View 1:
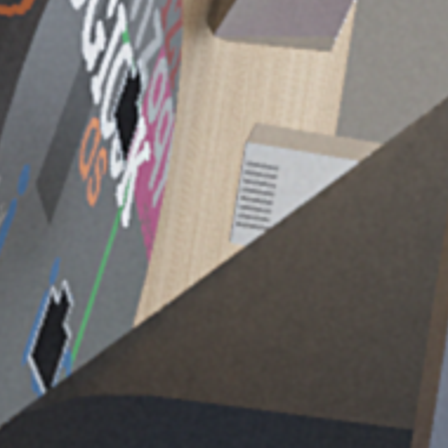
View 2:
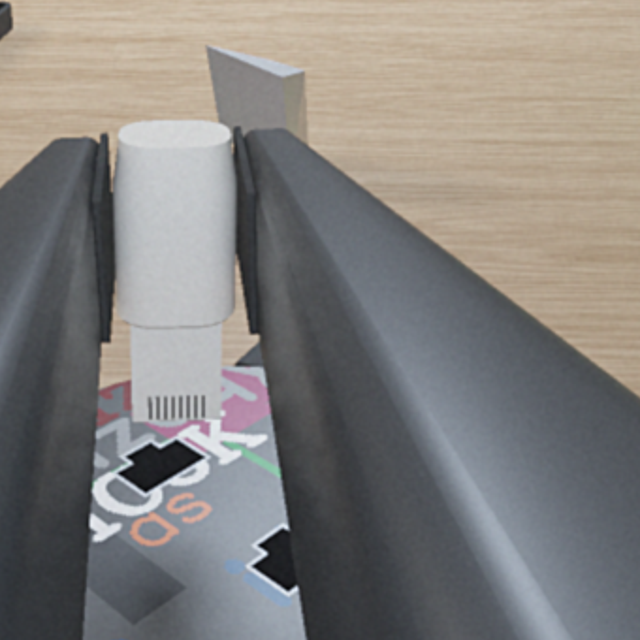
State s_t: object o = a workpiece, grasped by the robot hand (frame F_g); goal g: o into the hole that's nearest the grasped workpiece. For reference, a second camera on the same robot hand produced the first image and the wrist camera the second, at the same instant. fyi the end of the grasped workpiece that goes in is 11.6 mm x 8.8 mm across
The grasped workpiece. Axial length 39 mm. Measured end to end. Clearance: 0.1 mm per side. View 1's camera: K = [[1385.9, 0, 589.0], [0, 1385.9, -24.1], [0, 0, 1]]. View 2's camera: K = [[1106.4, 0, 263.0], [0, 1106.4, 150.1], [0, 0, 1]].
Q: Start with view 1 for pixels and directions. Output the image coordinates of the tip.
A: (241, 181)

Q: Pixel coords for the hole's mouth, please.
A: (127, 115)

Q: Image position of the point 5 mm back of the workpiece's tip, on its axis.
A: (287, 189)

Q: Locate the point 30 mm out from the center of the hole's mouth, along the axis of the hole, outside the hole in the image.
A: (389, 155)

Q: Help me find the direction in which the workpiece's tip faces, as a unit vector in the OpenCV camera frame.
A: [-0.98, -0.18, -0.10]

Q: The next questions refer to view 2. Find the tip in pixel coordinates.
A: (176, 408)

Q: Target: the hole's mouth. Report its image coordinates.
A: (161, 465)

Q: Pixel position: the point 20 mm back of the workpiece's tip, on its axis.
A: (175, 273)

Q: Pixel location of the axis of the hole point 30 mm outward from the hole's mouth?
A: (153, 282)

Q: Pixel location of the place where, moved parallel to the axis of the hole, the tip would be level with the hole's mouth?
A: (180, 500)

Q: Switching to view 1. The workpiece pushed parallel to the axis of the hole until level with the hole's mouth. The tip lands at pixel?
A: (103, 160)

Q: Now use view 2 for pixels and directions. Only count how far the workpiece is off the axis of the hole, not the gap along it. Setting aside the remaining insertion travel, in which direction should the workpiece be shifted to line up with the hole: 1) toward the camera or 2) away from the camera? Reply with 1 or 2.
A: 2

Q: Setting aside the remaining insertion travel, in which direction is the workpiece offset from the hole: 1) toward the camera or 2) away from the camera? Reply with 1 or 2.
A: 1

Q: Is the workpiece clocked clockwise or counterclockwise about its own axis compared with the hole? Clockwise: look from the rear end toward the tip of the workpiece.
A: Clockwise

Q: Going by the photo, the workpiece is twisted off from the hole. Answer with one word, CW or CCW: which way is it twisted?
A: CW

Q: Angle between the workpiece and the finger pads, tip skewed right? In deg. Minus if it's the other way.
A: -2

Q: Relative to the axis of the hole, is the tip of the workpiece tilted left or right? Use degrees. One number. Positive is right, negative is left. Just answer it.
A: -2

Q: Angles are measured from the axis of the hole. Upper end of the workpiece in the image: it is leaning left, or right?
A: right

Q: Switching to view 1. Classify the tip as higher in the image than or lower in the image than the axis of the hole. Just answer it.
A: Lower

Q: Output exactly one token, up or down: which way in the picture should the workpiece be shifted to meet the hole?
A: up

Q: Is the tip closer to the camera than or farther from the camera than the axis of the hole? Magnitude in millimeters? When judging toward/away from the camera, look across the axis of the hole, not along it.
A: 7 mm closer

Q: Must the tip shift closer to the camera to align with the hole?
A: No
